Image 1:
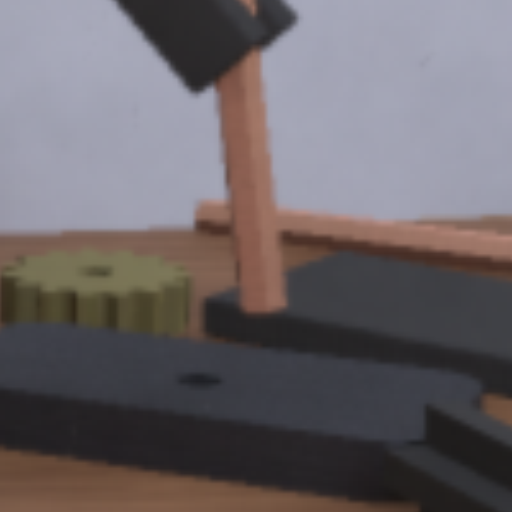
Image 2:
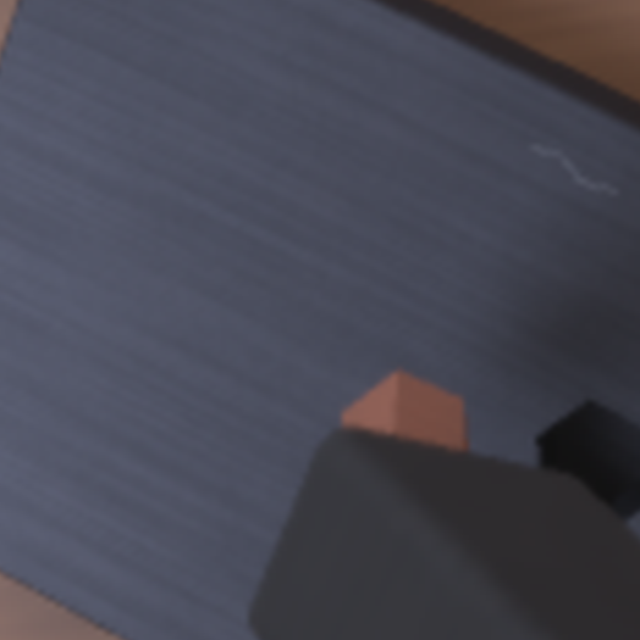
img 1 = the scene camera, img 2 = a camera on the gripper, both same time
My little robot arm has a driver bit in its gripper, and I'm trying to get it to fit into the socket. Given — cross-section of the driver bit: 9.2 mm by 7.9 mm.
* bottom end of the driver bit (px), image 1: (263, 310)
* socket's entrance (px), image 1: (198, 380)
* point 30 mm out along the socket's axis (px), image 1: (205, 231)
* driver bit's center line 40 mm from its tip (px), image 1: (241, 105)
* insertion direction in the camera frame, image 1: [0.02, 0.96, 0.30]
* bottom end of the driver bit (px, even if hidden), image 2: (407, 439)
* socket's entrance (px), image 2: (595, 469)
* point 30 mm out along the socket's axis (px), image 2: (547, 592)
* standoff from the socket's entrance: 15.7 mm
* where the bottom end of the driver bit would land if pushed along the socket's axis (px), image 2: (443, 387)
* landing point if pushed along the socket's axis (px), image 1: (259, 388)
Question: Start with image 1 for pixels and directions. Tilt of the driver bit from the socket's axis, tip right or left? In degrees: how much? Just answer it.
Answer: right, 8°
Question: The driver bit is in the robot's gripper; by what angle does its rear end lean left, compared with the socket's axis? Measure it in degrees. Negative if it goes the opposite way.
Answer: +8
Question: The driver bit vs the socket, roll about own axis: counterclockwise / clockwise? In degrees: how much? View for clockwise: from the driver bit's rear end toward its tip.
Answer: counterclockwise, 1°
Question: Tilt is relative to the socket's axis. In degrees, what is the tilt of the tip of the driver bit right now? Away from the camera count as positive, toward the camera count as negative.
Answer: -2°
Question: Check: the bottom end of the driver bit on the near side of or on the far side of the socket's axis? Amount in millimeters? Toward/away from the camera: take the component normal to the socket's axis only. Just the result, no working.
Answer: near side, 3.7 mm
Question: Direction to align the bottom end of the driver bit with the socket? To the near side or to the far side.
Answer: far side
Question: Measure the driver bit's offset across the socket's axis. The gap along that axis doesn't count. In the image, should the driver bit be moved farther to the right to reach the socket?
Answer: No
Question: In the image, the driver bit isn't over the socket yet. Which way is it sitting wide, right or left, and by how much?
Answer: Right, 11.5 mm
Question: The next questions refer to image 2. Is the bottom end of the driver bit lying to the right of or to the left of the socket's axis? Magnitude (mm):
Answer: left, 11.8 mm
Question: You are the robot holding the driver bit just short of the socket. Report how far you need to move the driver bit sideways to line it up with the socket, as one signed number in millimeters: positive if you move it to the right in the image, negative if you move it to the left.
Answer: +11.8 mm
